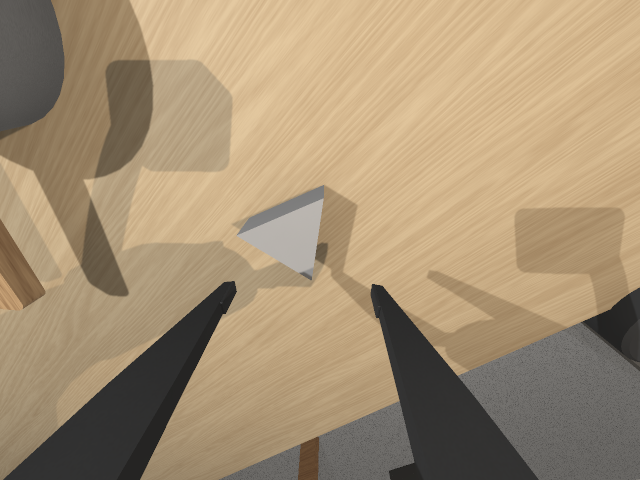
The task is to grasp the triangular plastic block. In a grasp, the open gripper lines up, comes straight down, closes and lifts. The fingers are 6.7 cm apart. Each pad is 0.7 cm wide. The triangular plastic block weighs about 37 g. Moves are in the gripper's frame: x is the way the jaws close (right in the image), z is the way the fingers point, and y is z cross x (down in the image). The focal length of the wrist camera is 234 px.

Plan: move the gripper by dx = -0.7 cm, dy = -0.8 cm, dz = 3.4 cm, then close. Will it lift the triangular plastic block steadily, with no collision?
No.
